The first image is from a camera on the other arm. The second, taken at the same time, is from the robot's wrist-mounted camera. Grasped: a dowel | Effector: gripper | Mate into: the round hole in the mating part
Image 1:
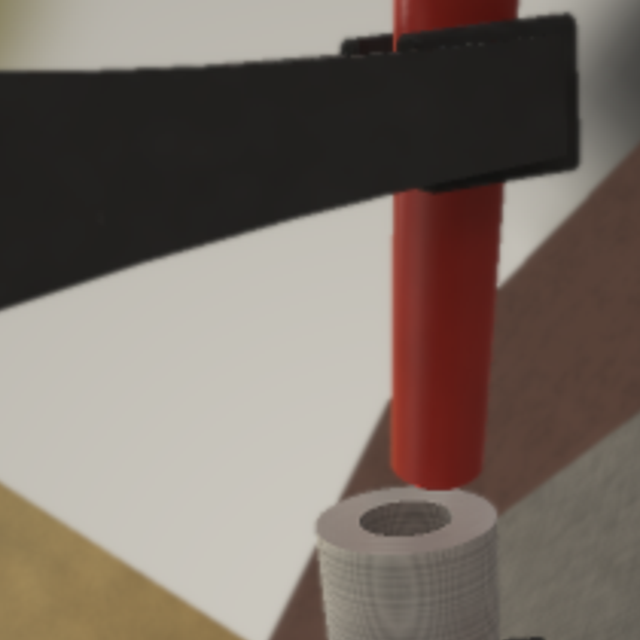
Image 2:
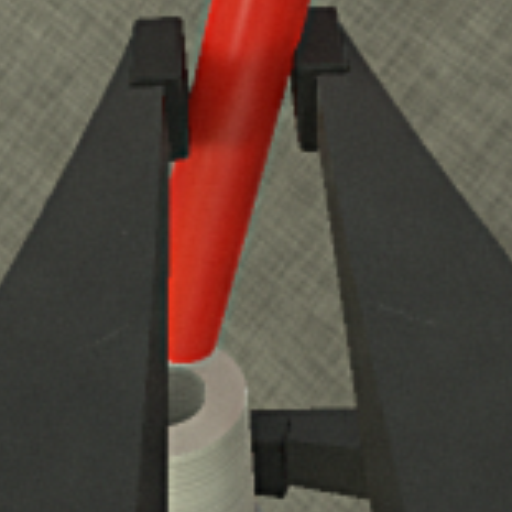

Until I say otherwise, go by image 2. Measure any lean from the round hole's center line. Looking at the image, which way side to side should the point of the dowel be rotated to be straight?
Right
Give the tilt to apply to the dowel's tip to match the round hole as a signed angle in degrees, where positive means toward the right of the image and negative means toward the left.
+16°
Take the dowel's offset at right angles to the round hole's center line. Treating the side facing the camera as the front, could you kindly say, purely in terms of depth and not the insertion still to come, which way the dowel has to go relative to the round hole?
Toward the front
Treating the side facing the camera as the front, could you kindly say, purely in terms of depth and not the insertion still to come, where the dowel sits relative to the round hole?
Behind it
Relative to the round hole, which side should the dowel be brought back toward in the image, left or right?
Left
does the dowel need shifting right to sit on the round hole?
no
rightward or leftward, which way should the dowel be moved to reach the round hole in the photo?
leftward
